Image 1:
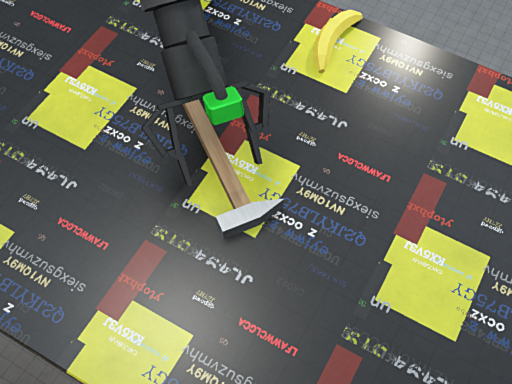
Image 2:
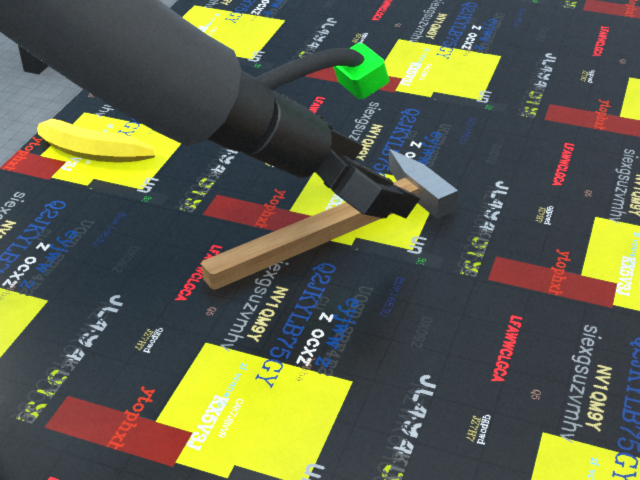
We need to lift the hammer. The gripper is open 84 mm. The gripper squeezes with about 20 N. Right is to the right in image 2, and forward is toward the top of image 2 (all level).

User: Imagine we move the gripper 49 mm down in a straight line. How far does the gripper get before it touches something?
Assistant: About 34 mm
